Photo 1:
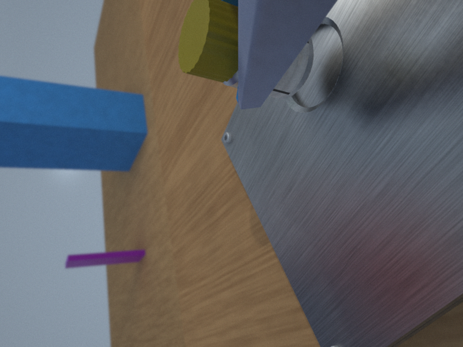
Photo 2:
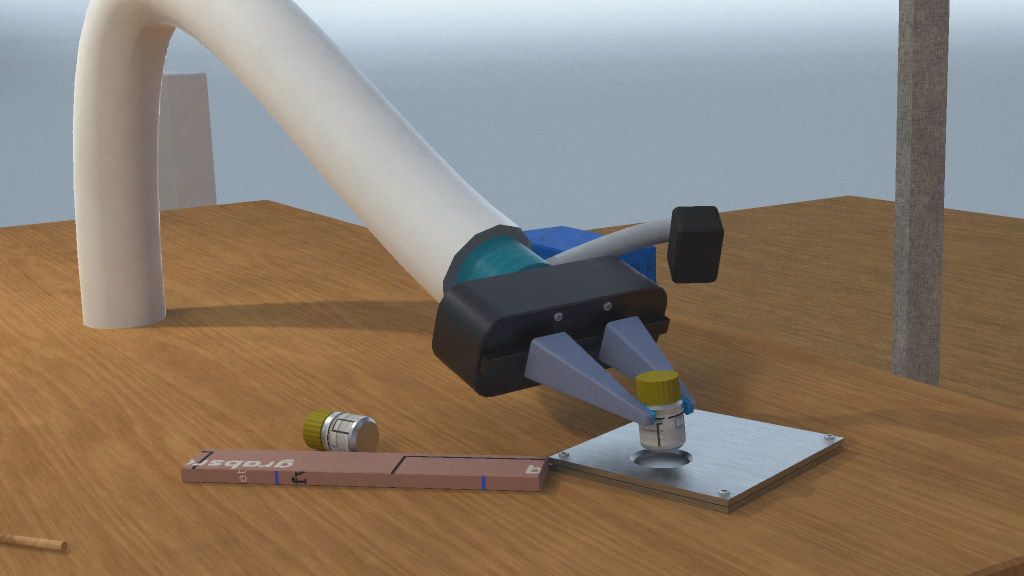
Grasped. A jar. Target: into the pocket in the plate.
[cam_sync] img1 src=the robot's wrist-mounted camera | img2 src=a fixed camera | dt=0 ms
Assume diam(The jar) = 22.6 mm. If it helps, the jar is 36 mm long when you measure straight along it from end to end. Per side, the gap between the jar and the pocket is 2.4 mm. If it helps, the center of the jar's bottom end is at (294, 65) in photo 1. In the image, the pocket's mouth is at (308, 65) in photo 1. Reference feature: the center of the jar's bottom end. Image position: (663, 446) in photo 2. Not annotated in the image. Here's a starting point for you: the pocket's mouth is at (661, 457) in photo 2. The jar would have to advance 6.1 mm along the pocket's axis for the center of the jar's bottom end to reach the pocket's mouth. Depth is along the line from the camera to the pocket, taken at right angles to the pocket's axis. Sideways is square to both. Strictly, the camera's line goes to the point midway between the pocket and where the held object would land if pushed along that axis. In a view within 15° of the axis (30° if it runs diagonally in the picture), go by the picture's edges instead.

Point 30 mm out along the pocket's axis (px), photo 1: (230, 48)
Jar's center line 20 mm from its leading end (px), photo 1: (242, 49)
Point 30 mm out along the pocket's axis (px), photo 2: (660, 399)
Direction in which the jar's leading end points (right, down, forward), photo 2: [0.11, 0.98, 0.19]
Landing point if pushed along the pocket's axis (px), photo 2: (663, 457)
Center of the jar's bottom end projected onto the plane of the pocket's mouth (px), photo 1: (308, 68)

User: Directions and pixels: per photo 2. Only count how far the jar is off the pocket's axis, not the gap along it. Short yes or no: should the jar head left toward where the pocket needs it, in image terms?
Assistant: Yes

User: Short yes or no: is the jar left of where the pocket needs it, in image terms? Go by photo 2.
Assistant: No
